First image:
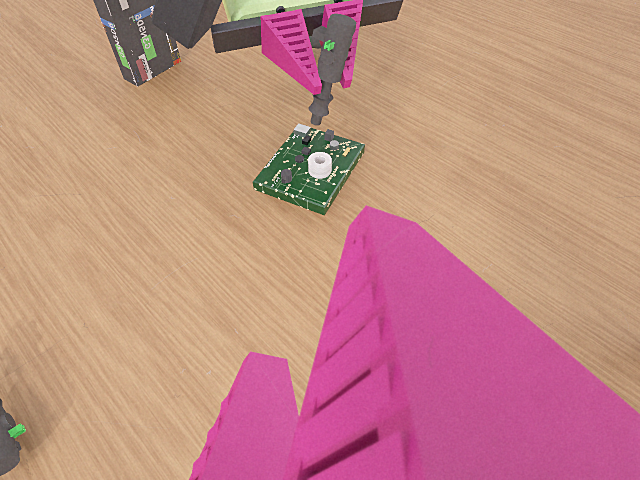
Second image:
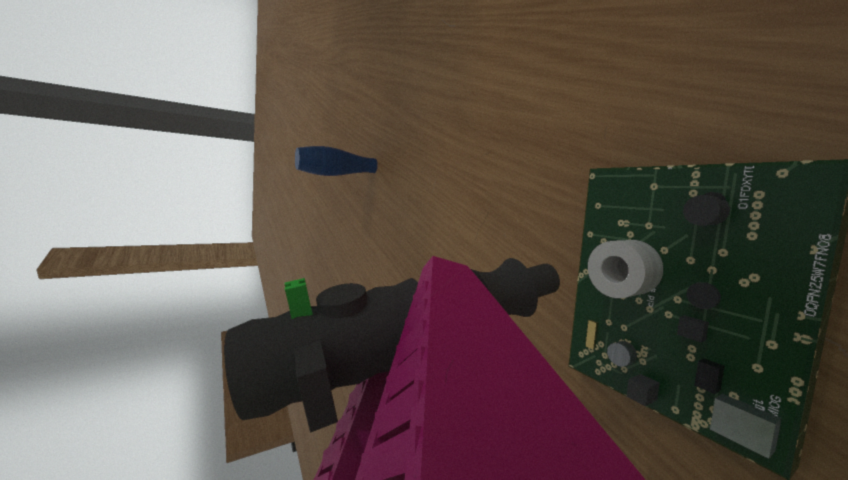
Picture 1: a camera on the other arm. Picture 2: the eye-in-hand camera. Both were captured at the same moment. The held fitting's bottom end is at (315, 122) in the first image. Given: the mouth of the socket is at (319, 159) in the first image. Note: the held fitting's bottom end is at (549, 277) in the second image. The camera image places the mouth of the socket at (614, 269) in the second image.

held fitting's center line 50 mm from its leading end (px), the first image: (337, 41)
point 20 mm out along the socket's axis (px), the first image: (319, 135)
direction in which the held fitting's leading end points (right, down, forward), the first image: [-0.22, 0.68, 0.70]
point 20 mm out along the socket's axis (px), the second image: (567, 275)
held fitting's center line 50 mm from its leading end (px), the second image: (312, 350)
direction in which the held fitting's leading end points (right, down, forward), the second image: [0.92, -0.20, 0.34]
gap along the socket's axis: 29.9 mm
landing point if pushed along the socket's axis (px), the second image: (623, 267)
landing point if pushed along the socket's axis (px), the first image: (315, 159)

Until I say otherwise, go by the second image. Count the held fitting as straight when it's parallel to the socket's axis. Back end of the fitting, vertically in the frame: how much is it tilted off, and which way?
8°, down

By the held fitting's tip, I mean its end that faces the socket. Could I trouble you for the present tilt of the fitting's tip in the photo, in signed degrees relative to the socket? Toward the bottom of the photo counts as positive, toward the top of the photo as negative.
-8°

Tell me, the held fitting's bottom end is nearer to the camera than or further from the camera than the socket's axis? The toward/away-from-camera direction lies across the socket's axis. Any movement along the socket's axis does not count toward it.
nearer

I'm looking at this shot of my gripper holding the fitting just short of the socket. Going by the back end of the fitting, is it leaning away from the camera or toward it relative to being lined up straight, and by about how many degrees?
Away from the camera, 13°

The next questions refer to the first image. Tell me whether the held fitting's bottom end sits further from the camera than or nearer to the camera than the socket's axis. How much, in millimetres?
further, 0.2 mm

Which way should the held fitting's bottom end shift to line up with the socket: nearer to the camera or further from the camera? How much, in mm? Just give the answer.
nearer, 0.2 mm
